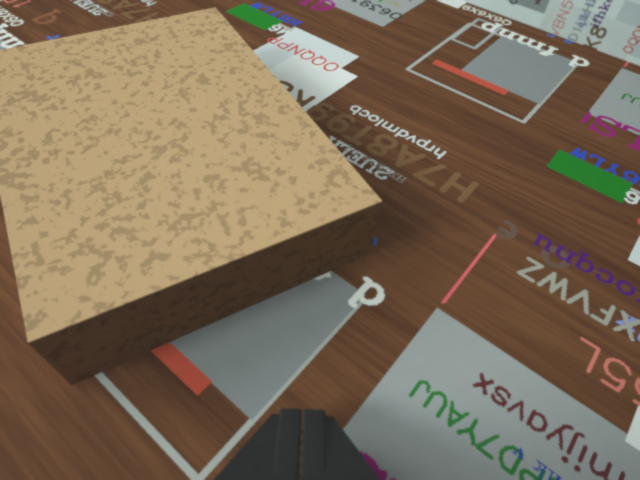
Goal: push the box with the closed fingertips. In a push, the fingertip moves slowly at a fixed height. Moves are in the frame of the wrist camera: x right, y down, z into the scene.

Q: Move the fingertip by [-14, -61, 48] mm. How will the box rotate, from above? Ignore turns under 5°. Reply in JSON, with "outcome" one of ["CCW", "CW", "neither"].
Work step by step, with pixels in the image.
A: The push goes from [302, 423] to [269, 204].
In the image, it goes mostly up.
The center of mass is at [161, 148]. Projected to the push's height, it's at [163, 154].
The push's line passes right of the center of mass.
Pushing up, right of the center of mass, turns it counterclockwise.
Answer: {"outcome": "CCW"}
